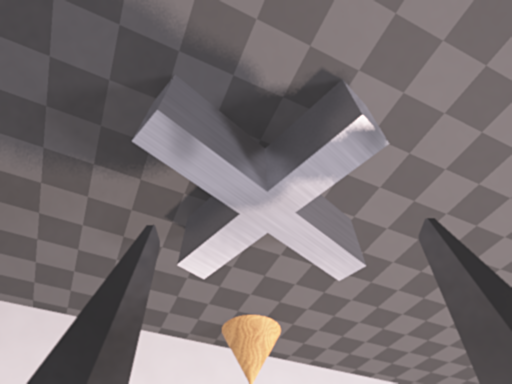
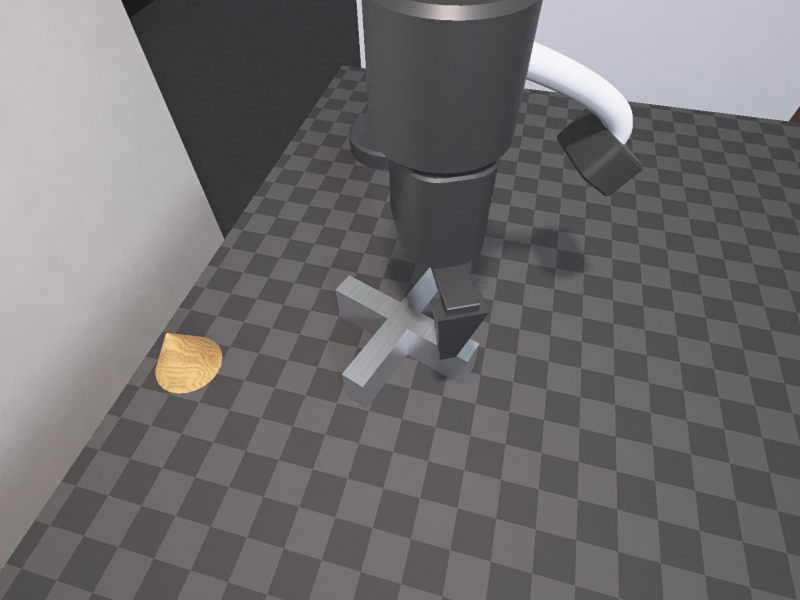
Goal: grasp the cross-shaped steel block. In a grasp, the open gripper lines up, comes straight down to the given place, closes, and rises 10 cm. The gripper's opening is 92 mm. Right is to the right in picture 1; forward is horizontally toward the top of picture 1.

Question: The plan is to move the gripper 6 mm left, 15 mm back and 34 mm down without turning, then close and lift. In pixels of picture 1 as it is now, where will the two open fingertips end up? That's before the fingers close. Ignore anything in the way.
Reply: (167, 201) and (369, 196)

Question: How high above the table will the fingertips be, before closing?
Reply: 26 mm

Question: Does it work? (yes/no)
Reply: yes
